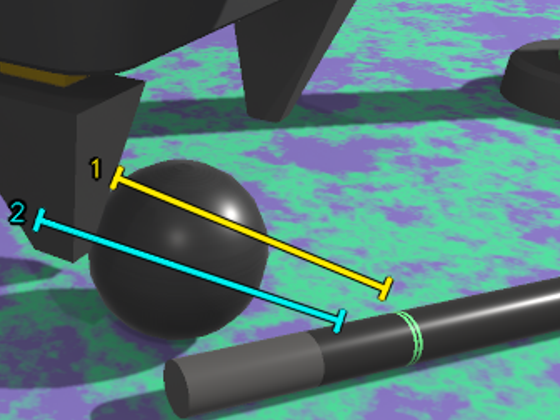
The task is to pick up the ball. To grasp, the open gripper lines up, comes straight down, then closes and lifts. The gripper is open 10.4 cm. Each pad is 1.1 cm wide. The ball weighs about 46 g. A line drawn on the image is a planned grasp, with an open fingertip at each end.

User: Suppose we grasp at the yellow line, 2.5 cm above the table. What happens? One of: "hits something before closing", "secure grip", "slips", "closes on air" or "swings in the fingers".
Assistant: slips
